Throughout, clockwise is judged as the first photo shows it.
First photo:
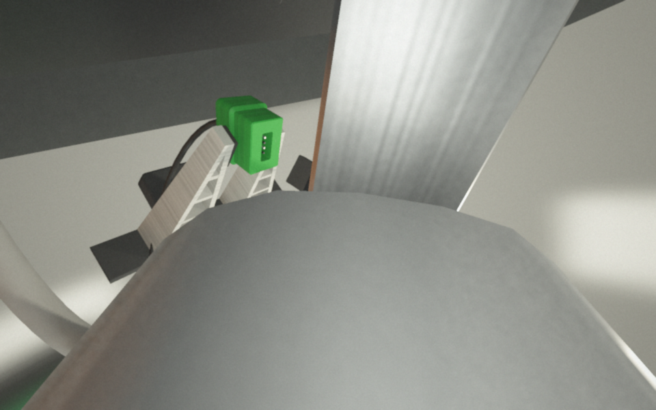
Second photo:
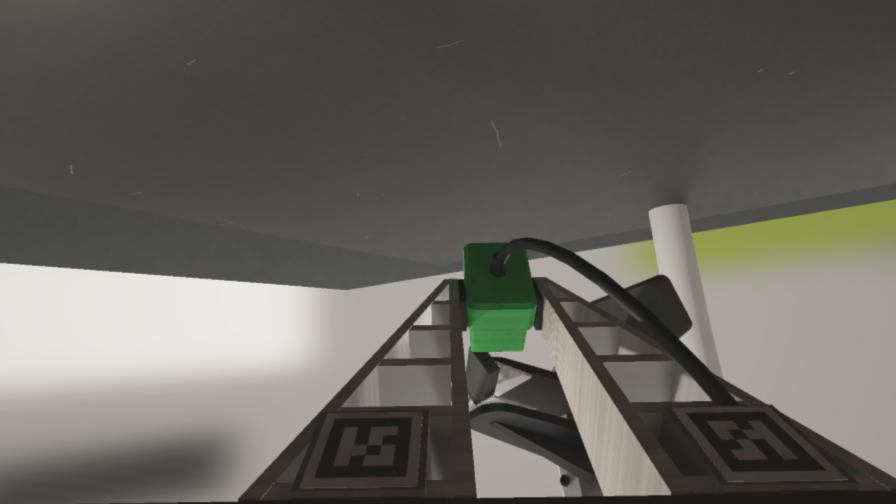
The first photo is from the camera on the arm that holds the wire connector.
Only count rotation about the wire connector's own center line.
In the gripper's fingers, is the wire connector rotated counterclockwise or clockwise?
clockwise
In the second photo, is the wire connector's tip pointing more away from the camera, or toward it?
toward
